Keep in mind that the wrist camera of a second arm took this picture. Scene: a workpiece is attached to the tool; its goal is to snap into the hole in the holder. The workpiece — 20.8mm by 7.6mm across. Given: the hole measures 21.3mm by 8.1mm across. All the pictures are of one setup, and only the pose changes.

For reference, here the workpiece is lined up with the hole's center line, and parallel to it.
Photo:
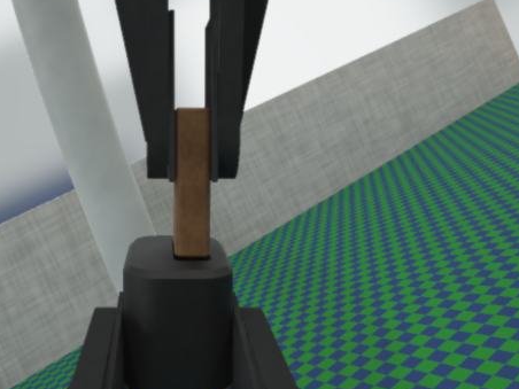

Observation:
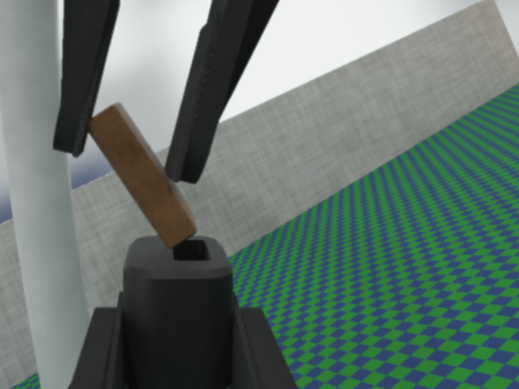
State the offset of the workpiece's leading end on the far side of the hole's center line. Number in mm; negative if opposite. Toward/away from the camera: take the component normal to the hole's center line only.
-3
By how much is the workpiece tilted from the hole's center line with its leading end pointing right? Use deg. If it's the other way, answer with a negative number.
33
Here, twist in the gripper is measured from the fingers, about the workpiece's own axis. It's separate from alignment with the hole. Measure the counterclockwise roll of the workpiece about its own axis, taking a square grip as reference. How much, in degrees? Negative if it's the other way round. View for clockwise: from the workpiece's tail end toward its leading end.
-6
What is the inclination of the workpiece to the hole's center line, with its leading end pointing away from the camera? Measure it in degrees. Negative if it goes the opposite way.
6
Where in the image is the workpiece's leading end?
(181, 229)
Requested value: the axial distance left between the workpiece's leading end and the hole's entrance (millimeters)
5 mm

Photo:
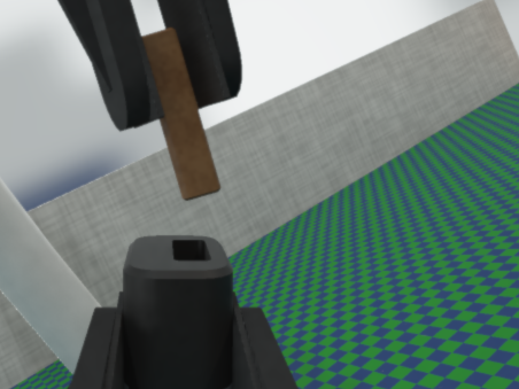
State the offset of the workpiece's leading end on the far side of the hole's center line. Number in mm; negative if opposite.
-14
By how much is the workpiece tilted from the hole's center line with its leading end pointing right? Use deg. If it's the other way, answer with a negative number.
16
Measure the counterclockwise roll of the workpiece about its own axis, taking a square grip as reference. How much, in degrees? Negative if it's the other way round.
-17
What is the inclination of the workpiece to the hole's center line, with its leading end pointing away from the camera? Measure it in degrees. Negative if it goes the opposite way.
0
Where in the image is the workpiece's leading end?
(199, 190)
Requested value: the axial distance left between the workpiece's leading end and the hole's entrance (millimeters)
15 mm
